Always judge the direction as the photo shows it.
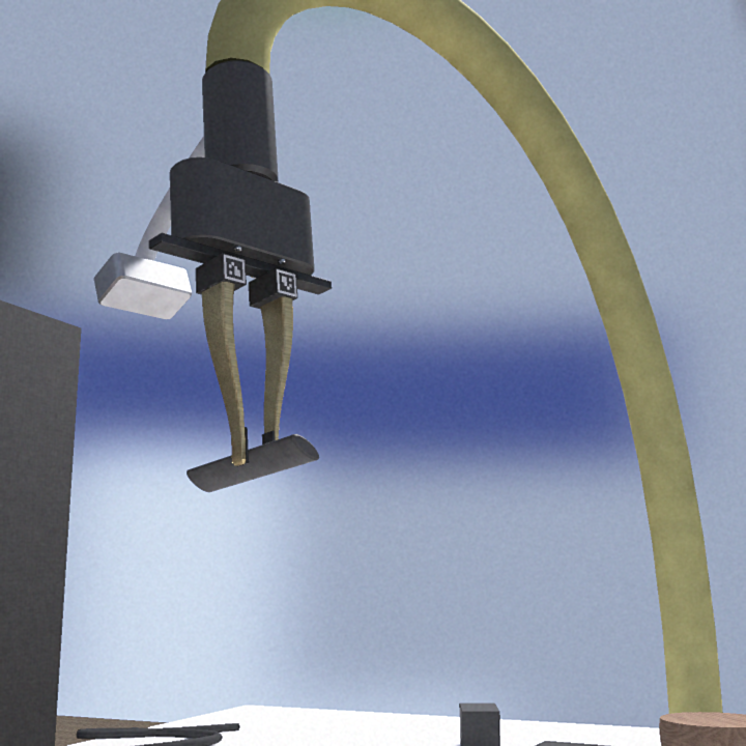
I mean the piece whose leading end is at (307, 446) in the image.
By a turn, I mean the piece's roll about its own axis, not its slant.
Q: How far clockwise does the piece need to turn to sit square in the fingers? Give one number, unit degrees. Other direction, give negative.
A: -31
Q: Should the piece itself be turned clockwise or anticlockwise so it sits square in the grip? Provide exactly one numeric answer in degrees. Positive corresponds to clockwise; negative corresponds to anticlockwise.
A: -31
